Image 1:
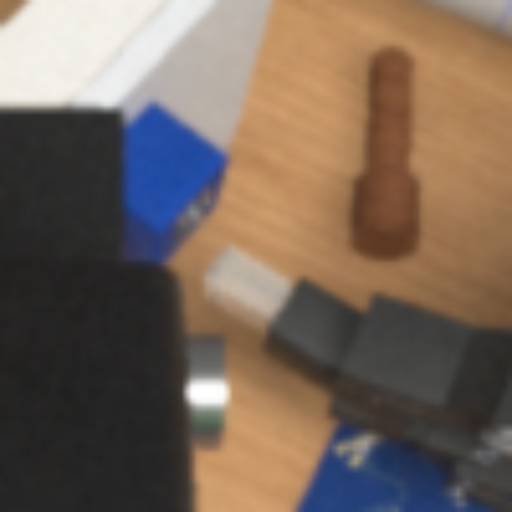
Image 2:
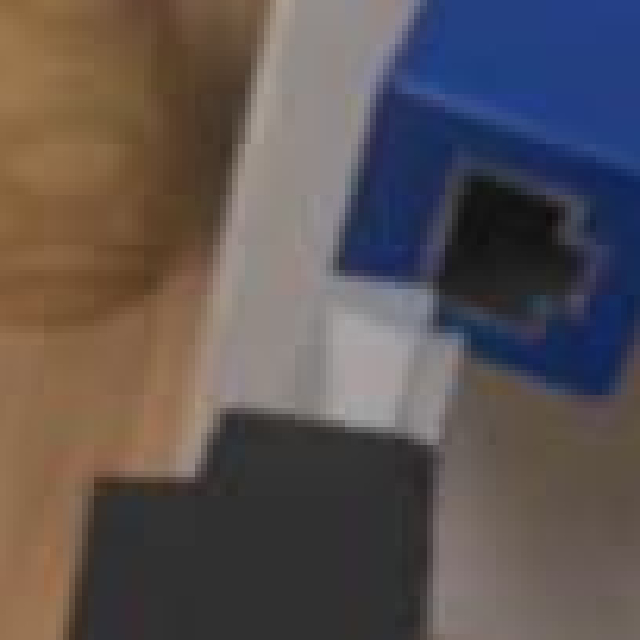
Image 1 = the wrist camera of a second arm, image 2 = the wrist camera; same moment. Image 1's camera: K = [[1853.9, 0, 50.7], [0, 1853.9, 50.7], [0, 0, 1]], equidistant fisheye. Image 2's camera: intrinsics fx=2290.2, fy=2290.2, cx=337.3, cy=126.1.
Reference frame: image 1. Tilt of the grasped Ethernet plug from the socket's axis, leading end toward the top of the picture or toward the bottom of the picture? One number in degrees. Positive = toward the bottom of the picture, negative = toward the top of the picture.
5
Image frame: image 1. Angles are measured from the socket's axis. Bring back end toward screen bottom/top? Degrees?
Toward screen bottom, 5°
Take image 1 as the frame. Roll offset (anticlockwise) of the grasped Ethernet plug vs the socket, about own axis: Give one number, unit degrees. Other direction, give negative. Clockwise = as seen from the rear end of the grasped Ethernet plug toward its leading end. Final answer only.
11
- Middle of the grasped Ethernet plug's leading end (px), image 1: (213, 273)
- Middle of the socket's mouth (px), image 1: (190, 219)
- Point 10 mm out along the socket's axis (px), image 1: (232, 250)
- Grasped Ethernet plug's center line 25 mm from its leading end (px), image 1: (328, 343)
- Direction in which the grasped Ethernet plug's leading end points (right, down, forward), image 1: [-0.82, -0.49, 0.30]
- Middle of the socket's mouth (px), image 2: (497, 250)
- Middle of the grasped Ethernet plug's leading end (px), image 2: (379, 347)
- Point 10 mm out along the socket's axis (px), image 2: (457, 353)
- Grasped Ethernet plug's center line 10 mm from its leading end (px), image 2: (345, 458)
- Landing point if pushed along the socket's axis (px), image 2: (421, 248)
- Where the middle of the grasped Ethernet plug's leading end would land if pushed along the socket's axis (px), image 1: (172, 242)
